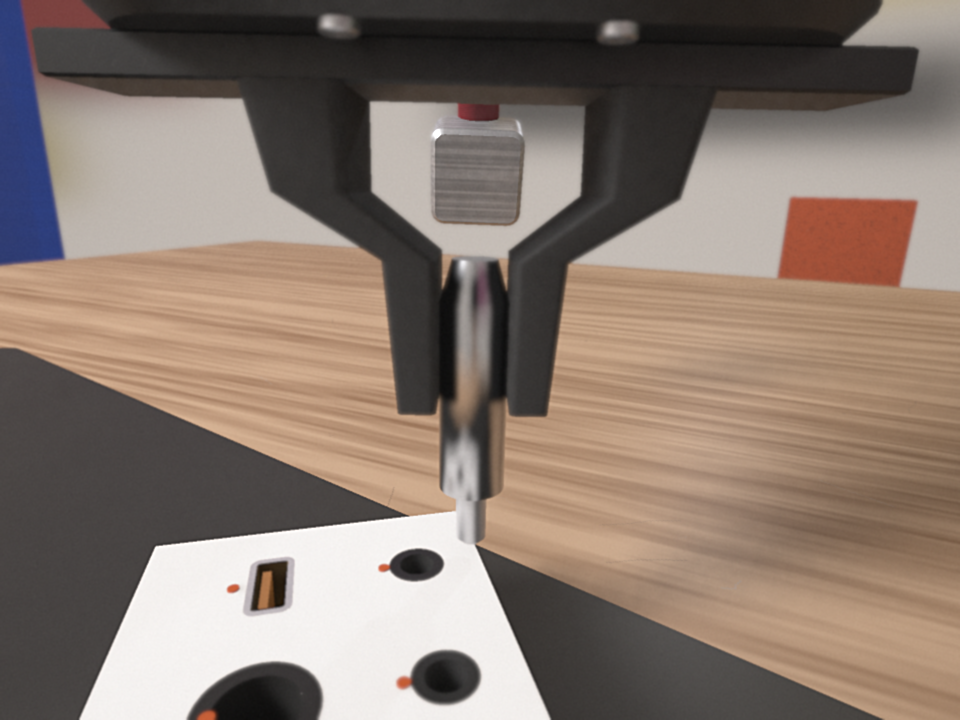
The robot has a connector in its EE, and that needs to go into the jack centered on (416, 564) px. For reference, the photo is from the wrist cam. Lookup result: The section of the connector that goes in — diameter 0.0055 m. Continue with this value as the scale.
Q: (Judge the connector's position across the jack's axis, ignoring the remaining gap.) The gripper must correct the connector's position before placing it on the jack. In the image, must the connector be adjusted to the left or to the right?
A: To the left

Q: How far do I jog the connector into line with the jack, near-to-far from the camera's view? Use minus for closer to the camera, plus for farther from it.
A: -4.2 mm
